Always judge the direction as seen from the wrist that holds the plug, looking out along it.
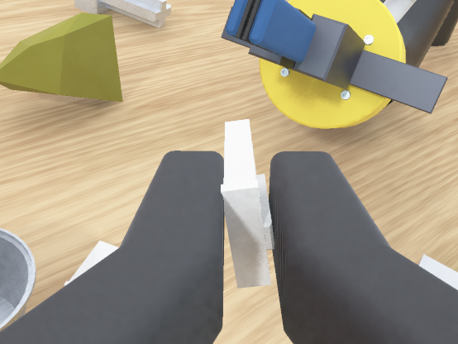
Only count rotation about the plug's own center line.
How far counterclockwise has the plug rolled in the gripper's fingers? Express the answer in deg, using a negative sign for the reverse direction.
9
